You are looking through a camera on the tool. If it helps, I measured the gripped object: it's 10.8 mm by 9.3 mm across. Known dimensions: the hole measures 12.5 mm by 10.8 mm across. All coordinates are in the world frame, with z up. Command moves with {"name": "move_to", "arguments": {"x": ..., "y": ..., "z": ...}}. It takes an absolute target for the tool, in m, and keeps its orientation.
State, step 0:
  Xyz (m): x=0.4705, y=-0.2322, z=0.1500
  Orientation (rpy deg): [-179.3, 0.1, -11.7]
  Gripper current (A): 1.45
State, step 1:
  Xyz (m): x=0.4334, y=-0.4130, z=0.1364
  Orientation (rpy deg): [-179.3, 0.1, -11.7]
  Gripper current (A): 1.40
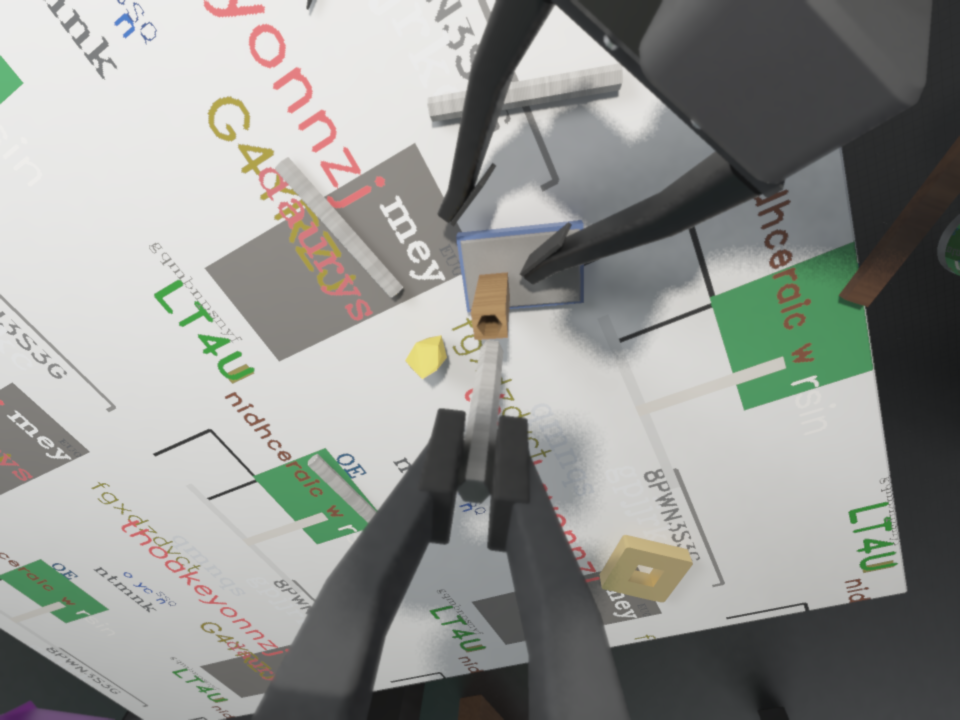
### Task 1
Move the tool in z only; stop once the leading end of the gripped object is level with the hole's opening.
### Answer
{"name": "move_to", "arguments": {"x": 0.4334, "y": -0.4130, "z": 0.1302}}

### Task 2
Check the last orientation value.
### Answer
[-179.3, 0.1, -11.7]
